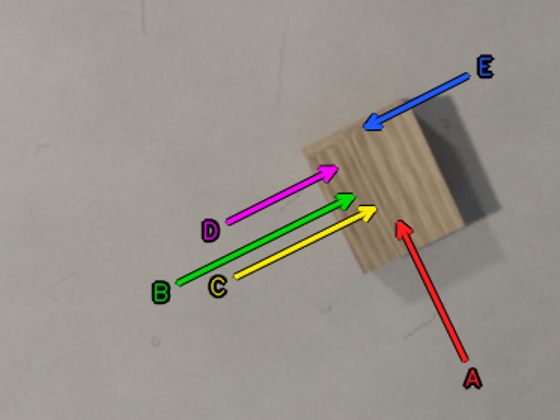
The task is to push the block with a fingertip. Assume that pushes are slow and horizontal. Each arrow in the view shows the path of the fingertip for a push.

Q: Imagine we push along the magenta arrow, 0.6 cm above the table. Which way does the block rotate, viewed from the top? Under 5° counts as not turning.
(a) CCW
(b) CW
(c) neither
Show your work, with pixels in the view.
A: The push goes from [228, 222] to [334, 168].
In the view, it goes mostly right.
The center of mass is at [381, 186].
The push's line passes above the center of mass.
Pushing right, above the center of mass, turns it clockwise.
Answer: b
